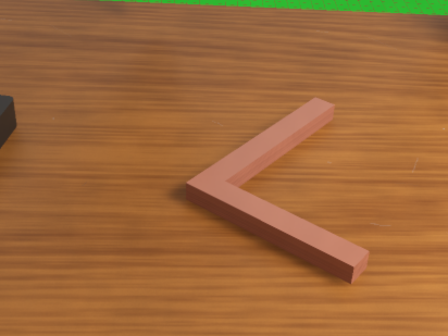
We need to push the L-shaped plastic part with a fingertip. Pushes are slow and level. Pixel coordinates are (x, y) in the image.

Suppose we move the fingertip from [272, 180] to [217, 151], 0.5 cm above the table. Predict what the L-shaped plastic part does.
It slides along with almost no turn.
